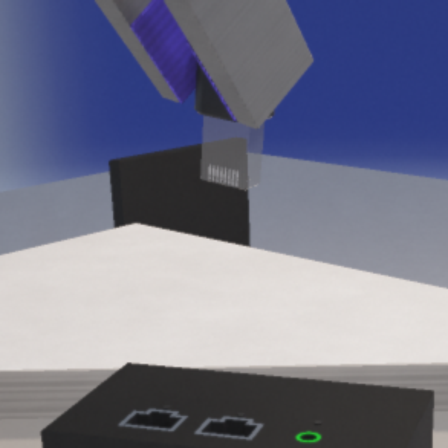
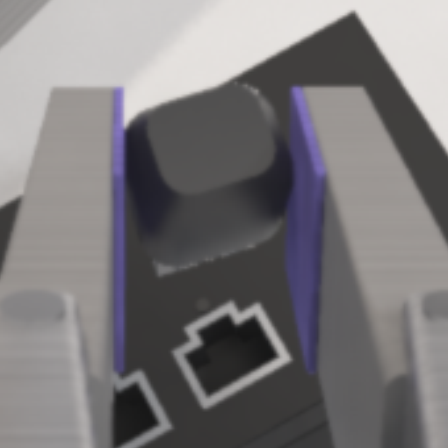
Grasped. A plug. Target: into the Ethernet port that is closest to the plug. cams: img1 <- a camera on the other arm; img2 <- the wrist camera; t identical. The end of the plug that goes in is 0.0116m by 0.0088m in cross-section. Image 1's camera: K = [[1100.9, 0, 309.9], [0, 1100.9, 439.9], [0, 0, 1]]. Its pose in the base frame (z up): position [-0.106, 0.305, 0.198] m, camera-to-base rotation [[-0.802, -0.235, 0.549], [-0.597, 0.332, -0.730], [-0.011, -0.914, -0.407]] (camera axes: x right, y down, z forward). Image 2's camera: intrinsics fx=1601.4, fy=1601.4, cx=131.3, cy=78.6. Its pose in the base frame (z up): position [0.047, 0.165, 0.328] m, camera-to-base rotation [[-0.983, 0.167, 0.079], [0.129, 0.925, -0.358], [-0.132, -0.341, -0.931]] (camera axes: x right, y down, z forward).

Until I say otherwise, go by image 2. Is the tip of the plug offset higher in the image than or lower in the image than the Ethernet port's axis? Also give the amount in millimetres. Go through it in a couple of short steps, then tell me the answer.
Tip at (197, 234), Ethernet port at (231, 355)
Gap along the axis ≈ 59.5 mm
Pushed straight in, it lands at (234, 335)
Its miss has a component of 20.5 px up in the image
Scale that way ≈ 6.72 px/mm
Offset = 20.5 / 6.72 = 3.1 mm
=> higher, 3.1 mm
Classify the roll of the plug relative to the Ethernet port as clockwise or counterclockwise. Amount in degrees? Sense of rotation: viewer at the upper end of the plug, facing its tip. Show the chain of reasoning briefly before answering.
Across its tip, its midline runs from (148, 250) to (245, 219)
Matched to the Ethernet port, that would run from (152, 258) to (241, 211)
So it's rolled about 10° clockwise
=> clockwise, 10°
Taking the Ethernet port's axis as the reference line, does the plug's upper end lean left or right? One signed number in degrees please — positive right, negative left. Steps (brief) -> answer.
Tip at (197, 234)
30 mm back along its center line: (208, 151)
If it were straight, that would be at (167, 157)
The difference has a component of 41.0 px right
At about 10.32 px/mm, that's 41.0 / 10.32 = 4.0 mm
Its upper end leans asin(4.0 / 30) = 8° that way, so its tip points left
=> 8
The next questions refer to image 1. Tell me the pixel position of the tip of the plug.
(230, 182)
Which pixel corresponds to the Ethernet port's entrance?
(229, 429)
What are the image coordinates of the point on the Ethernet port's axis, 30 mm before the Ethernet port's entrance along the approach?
(224, 311)
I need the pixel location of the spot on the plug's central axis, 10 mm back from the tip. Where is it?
(233, 137)
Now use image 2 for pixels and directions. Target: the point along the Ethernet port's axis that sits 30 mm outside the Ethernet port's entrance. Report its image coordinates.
(214, 314)
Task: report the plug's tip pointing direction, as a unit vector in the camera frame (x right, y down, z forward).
[0.00, 0.36, 0.93]
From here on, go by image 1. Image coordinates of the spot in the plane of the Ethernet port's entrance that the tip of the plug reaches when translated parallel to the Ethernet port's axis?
(240, 426)
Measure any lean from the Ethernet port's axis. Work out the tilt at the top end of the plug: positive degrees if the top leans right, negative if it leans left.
+6°
